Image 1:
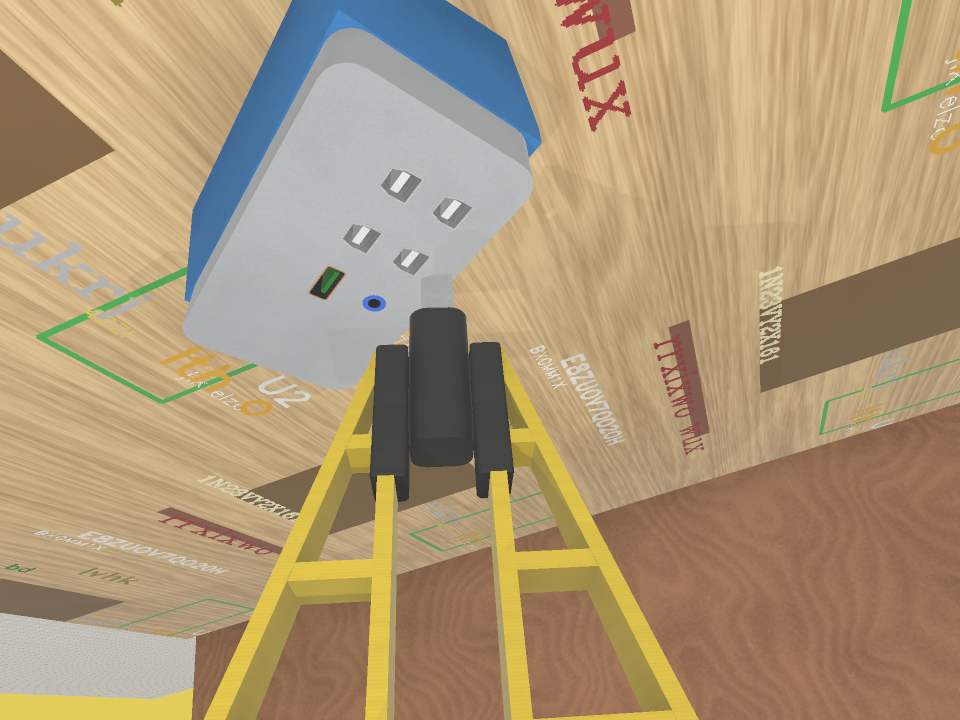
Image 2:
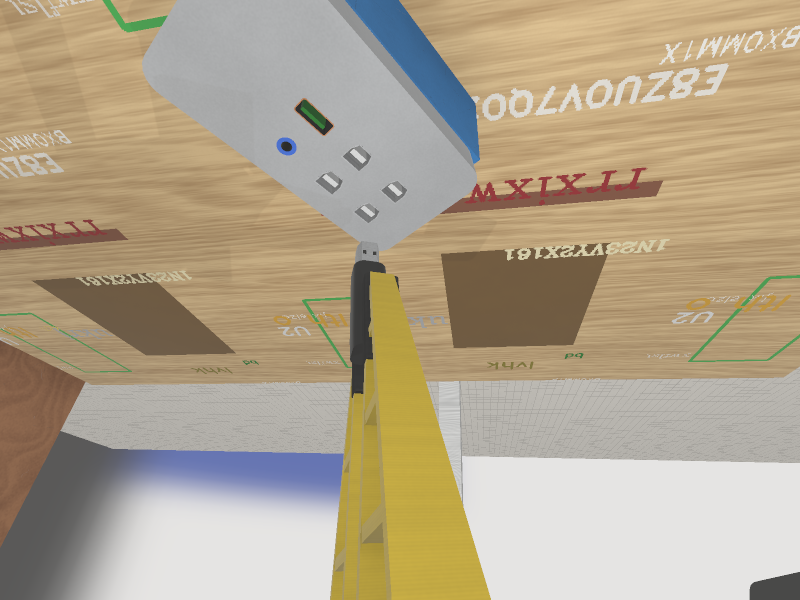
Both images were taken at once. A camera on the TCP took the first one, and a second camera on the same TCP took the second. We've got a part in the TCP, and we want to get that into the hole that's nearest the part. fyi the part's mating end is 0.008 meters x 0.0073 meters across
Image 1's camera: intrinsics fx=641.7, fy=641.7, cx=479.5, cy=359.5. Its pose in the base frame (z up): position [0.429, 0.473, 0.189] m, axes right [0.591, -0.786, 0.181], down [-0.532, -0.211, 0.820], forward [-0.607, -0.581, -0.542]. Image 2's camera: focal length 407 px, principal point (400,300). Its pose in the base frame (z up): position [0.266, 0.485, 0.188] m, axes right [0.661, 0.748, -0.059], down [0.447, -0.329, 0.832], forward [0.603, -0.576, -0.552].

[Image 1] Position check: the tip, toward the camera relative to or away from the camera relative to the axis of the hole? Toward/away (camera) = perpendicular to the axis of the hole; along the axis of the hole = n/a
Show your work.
Image 1: tip at (437,286), hole at (451,211)
Image 2: tip at (367,248), hole at (367,212)
Let g be the gap along the axis, d the offset away from image 1's camera, and s the offset to the right in image 1
s ≈ -4.2 mm
In image 1 it looks 17.0 mm out along the axis: 0.62 g + 0.78 d + 0.02 s = 17.0
In image 2 it looks -0.1 mm across the axis (right is positive): -0.99 d - 0.17 s = -0.1
Solving: g = 26.5 mm, d = 0.8 mm
Final answer: away
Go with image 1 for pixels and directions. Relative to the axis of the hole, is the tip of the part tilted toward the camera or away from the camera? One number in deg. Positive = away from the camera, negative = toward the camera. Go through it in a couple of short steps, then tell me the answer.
Tip at (437,286)
30 mm back along its center line: (439,387)
If it were straight, that would be at (439,388)
The difference has a component of 0.7 px toward the camera
At about 2.85 px/mm, that's 0.7 / 2.85 = 0.2 mm
Its rear end leans asin(0.2 / 30) = 0° that way
Final answer: 0
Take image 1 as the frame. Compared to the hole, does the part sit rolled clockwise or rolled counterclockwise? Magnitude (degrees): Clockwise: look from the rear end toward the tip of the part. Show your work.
Across its tip, its midline runs from (421,286) to (452,285)
Matched to the hole, that would run from (423,280) to (449,292)
So it's rolled about 34° counterclockwise
Final answer: counterclockwise, 34°
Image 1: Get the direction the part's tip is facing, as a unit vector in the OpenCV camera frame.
[-0.06, -0.77, 0.63]
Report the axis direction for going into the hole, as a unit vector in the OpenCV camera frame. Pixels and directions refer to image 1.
[-0.06, -0.78, 0.62]
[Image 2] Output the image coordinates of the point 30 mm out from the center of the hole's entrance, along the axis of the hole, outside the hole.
(368,264)
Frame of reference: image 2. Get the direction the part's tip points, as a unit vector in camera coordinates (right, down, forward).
[-0.06, -0.77, 0.63]
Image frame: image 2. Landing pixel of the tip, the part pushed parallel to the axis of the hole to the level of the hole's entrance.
(367,204)
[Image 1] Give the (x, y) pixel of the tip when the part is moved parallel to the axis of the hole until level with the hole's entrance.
(435,215)
